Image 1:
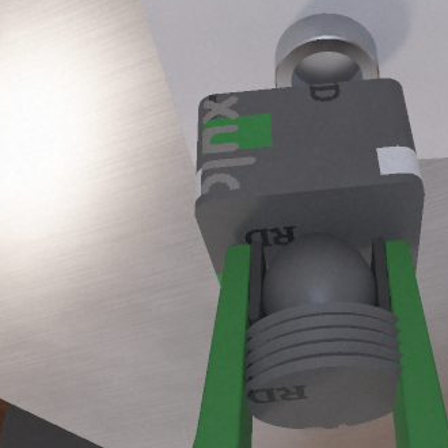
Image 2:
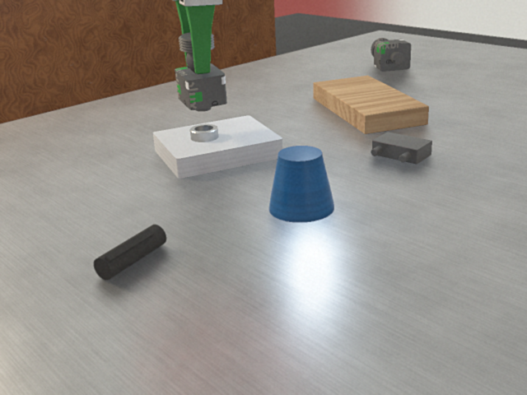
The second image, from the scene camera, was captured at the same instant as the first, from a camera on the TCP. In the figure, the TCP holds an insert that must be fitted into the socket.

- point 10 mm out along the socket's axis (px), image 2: [202, 117]
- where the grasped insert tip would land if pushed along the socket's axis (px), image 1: [303, 74]
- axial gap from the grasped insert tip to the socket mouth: 15.5 mm
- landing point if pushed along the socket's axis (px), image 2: [204, 126]
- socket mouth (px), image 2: [203, 128]
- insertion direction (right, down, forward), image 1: [-0.04, -0.82, 0.57]

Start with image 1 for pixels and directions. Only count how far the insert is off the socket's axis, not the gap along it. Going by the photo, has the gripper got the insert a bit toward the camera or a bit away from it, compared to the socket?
A bit toward the camera, 2.3 mm.

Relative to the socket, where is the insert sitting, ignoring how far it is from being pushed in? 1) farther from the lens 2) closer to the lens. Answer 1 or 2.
2
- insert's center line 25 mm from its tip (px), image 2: [200, 80]
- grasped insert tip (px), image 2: [203, 108]

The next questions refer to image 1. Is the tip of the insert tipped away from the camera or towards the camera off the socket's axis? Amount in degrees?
towards, 1.1°
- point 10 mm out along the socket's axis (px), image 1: [328, 111]
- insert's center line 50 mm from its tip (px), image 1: [322, 329]
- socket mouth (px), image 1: [327, 81]
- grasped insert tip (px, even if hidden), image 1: [304, 121]

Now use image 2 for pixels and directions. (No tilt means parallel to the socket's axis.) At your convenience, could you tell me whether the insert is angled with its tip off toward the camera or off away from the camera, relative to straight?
Away

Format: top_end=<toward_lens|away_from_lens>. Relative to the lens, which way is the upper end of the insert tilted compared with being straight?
top_end=toward_lens
